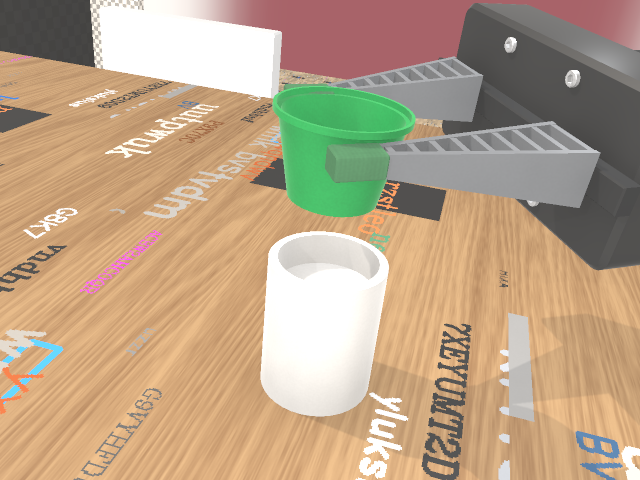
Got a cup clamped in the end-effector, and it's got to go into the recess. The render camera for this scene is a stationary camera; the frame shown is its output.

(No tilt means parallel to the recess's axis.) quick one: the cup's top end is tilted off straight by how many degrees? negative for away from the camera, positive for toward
+2°

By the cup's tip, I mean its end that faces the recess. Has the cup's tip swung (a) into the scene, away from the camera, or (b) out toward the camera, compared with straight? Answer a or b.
a

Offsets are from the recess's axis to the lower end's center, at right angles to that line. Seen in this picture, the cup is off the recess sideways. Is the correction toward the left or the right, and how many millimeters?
Toward the right, 1.4 mm

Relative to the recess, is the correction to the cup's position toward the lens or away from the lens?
Toward the lens

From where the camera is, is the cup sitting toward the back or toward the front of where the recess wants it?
back

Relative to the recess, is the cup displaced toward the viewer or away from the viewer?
Away from the viewer
